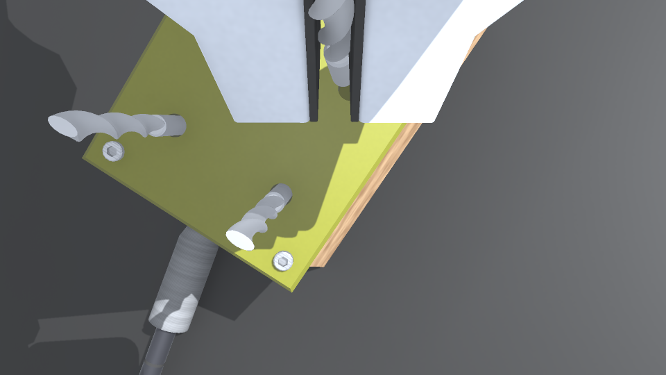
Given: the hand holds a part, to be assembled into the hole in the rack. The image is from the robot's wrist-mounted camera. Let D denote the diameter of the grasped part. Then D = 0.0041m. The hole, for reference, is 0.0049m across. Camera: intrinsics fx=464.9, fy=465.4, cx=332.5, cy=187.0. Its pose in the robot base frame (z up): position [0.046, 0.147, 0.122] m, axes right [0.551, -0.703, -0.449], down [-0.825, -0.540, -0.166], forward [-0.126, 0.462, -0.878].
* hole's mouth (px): (350, 88)
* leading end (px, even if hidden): (343, 75)
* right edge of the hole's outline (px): (362, 88)
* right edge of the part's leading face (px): (352, 75)
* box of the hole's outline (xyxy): [338, 76, 362, 100]
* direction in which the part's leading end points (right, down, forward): [0.05, -0.10, 0.99]

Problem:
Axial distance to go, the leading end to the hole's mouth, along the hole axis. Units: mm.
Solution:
Hard to tell from nearly end-on: probably 9 to 20 mm. A side view would settle it.
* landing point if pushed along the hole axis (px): (343, 80)
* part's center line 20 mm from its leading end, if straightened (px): (342, 60)

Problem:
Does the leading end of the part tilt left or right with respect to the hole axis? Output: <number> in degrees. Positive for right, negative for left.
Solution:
1

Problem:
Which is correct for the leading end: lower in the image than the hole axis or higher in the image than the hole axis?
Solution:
higher

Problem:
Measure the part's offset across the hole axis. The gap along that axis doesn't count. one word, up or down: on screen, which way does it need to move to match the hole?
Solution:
down

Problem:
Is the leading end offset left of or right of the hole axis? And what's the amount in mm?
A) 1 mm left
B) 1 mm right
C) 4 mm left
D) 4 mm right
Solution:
A

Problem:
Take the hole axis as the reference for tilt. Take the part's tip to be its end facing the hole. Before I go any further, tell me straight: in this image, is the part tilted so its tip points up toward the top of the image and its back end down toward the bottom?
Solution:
No

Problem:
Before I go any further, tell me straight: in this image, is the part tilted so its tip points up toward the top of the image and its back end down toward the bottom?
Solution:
No

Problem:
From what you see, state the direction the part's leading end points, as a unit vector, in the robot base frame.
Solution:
[-0.02, 0.48, -0.88]
